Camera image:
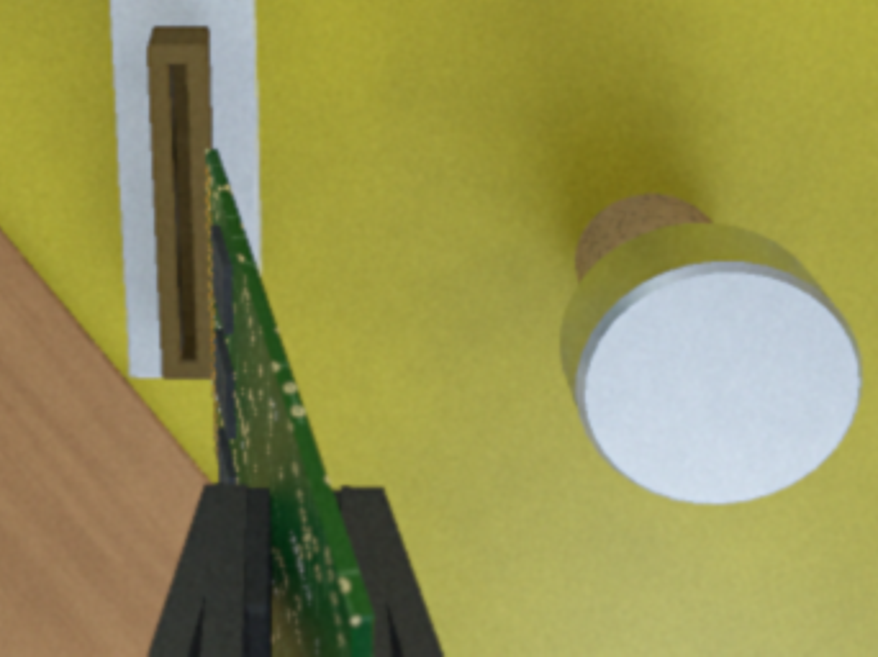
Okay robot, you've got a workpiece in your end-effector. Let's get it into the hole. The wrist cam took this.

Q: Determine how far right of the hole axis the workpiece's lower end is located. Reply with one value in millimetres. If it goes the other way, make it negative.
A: 6

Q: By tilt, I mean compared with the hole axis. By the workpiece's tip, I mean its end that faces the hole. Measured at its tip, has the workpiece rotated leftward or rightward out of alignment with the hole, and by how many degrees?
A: Leftward, 13°

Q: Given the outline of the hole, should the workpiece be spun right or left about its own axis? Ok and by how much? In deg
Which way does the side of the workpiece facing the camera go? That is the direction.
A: 0 degrees

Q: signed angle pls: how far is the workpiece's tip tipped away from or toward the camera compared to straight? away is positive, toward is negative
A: -2°

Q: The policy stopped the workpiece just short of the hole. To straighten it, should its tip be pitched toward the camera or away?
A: Its tip should be pitched away from the camera.

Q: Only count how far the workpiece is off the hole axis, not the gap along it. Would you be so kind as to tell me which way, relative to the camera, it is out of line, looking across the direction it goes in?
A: Away from the camera
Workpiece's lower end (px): (215, 304)
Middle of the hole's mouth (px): (183, 218)
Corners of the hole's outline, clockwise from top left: (168, 65), (185, 65), (196, 362), (180, 361)
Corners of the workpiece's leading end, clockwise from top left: (204, 151), (217, 149), (225, 444), (213, 446)
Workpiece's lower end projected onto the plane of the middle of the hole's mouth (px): (221, 242)
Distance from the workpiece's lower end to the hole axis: 6 mm
